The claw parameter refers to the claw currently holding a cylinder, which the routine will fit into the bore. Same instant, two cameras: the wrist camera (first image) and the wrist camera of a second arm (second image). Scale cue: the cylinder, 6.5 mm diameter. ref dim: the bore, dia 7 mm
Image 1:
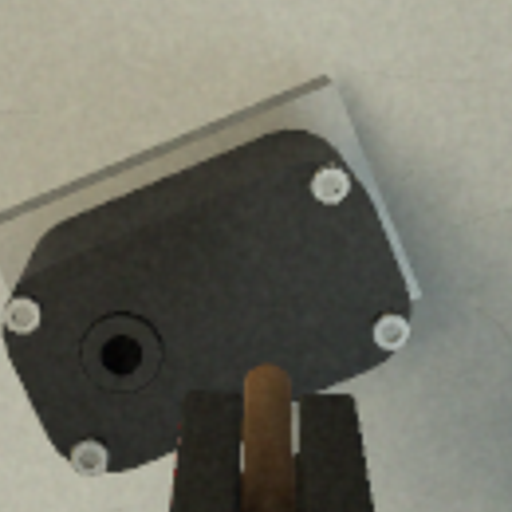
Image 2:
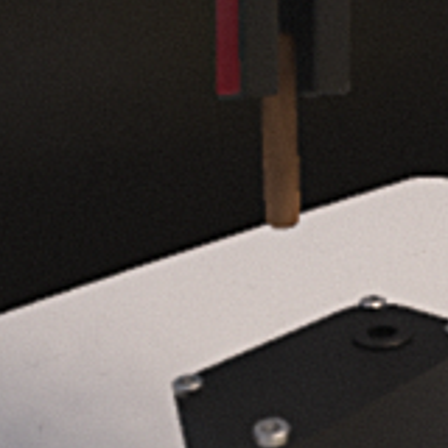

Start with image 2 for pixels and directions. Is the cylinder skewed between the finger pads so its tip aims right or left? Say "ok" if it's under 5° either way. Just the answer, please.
ok
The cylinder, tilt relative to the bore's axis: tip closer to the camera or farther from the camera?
closer
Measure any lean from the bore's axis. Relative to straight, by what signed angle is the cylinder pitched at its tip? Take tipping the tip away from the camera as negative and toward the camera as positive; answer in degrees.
+8°
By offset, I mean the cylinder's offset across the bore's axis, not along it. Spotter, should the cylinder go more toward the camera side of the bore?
No
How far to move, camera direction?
13.7 mm away from the camera.
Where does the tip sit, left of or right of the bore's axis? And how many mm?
18.5 mm left
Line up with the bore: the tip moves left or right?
right
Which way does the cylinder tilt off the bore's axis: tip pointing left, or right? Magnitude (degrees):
1° left
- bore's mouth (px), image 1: (121, 355)
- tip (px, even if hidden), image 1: (268, 381)
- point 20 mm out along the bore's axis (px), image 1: (114, 403)
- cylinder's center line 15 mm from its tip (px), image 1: (268, 441)
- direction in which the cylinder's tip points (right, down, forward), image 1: [0.03, -0.28, 0.96]
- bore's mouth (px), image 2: (381, 331)
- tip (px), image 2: (283, 227)
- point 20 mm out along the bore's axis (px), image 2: (376, 246)
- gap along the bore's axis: 29.6 mm
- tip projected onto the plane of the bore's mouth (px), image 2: (298, 365)
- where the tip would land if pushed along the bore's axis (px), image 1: (254, 313)
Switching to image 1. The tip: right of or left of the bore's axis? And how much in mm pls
22.0 mm right
